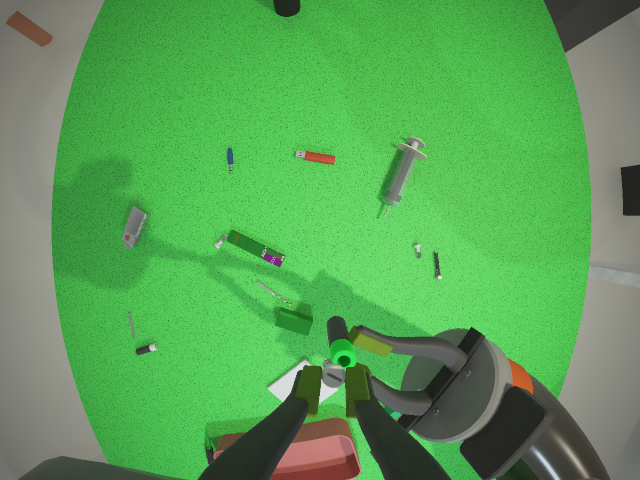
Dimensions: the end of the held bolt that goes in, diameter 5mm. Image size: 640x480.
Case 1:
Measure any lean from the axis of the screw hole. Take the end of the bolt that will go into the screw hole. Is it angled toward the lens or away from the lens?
Away from the lens
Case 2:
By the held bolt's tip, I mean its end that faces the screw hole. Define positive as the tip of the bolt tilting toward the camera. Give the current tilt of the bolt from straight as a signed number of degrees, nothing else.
-14
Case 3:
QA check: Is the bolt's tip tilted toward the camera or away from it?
The tip is tilted 14° away from the camera.
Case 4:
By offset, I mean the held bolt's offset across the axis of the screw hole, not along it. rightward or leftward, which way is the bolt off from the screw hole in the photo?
leftward
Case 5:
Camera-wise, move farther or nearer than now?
Farther
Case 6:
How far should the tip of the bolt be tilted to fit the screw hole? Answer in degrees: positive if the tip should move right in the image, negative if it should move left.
+6°
